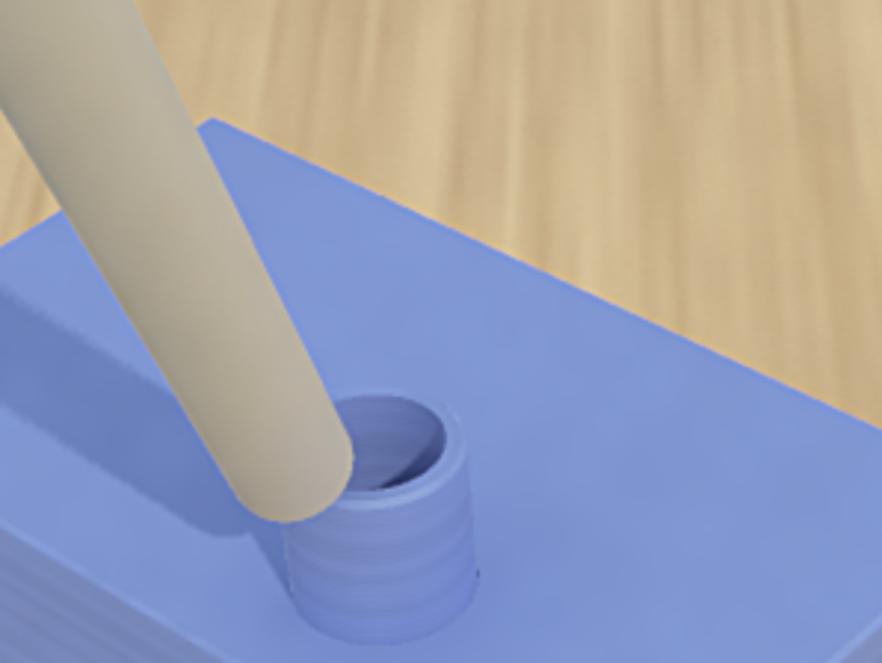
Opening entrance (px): (369, 442)
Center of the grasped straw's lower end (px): (290, 463)
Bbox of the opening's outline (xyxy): [293, 394, 446, 491]
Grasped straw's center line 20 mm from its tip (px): (198, 295)
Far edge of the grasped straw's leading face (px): (279, 408)
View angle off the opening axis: 52°
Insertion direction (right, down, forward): [0.05, 0.69, 0.72]
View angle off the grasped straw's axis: 29°
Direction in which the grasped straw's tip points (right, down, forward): [0.18, 0.30, 0.94]
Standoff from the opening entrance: 2 mm
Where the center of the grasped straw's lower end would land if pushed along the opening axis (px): (293, 487)

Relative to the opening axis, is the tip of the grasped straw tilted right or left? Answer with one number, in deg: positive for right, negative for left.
10

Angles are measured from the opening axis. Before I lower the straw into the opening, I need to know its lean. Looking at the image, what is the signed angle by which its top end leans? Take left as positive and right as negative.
10°

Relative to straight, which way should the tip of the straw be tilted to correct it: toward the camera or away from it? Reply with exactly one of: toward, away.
toward

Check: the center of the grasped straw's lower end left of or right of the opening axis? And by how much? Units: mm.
5 mm left

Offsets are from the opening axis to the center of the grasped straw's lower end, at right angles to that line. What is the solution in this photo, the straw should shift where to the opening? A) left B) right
B

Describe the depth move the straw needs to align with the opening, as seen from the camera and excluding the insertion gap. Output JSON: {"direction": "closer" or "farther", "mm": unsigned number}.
{"direction": "farther", "mm": 3}

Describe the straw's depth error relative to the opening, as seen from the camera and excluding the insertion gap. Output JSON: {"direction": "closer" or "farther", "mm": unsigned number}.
{"direction": "closer", "mm": 3}
